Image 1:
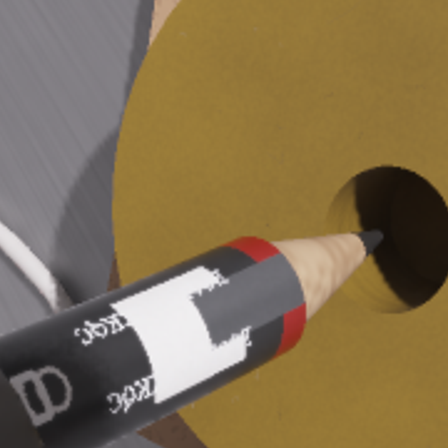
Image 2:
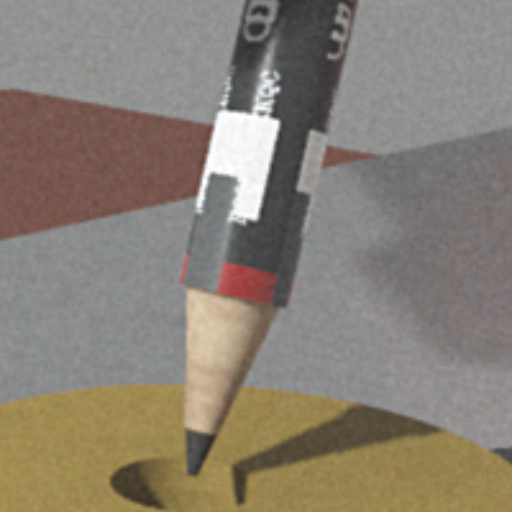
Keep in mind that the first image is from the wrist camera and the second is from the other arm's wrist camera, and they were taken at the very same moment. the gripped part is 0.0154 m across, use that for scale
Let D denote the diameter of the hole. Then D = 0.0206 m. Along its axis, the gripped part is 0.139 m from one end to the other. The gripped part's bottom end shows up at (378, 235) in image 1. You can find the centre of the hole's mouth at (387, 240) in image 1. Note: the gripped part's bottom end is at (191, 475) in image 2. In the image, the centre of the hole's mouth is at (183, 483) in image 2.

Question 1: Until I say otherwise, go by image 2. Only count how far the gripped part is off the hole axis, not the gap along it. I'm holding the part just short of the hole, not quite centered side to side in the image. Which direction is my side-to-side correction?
Leftward.
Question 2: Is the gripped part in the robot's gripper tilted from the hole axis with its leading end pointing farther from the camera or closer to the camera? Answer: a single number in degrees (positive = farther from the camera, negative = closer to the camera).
-15
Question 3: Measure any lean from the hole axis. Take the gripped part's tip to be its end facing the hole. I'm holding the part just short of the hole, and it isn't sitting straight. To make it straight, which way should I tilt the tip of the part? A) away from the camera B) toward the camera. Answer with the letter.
A
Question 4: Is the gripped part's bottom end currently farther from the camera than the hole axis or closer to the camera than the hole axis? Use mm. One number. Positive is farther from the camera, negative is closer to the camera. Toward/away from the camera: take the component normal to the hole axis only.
-0.5
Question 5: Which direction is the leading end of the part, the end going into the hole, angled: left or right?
left
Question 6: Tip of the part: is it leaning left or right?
Left.
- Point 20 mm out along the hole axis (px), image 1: (330, 259)
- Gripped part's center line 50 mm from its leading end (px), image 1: (108, 367)
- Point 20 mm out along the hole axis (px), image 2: (189, 345)
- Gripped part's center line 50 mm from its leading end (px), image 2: (273, 123)
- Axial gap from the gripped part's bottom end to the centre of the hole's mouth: 1.4 mm
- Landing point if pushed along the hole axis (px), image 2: (191, 485)
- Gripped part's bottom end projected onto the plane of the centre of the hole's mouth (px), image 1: (382, 234)
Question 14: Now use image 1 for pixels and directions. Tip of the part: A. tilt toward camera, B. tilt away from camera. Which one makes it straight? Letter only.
B
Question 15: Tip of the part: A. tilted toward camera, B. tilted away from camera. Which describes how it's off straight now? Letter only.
A
